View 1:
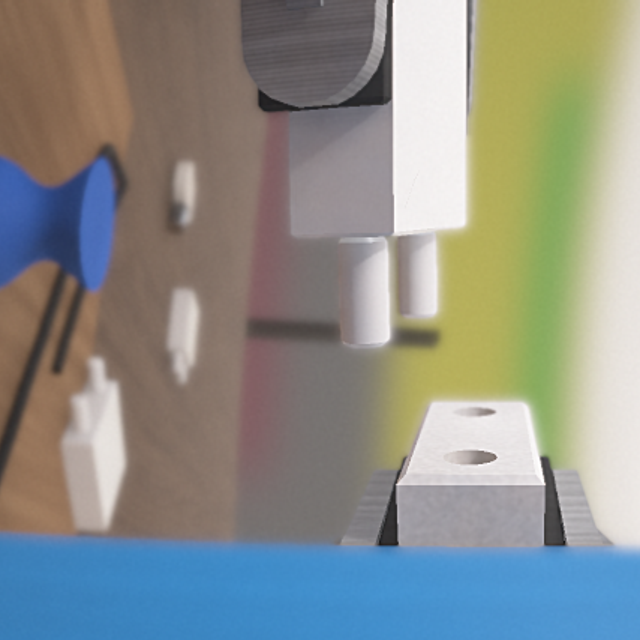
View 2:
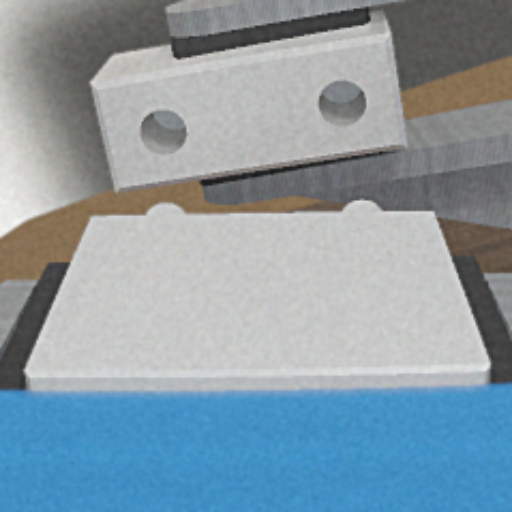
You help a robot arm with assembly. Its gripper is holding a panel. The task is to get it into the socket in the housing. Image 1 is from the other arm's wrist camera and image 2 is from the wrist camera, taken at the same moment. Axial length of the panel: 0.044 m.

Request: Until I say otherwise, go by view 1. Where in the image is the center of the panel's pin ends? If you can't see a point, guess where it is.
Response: (394, 330)
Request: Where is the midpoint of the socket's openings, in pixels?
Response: (472, 432)
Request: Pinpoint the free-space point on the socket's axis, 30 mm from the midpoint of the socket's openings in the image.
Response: (471, 160)
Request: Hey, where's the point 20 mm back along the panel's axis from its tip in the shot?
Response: (391, 146)
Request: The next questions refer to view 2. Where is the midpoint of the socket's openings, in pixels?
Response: (252, 117)
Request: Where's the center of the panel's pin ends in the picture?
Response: (264, 221)
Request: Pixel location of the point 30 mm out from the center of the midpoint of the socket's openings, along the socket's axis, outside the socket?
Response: (234, 206)
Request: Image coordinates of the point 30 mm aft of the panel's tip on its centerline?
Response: (260, 346)
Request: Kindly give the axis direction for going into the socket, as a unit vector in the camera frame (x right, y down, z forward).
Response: [0.03, -0.36, 0.93]
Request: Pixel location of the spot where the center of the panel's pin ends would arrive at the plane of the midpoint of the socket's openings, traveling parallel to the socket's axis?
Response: (268, 186)
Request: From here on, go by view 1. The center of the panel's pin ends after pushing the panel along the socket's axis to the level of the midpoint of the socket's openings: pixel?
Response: (397, 432)
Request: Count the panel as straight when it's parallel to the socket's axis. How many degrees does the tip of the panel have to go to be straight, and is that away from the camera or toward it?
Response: 2°, toward the camera
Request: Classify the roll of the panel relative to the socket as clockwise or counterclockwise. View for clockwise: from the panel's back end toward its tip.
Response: Clockwise
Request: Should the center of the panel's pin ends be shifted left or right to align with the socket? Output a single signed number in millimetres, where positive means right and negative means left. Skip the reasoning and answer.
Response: 8
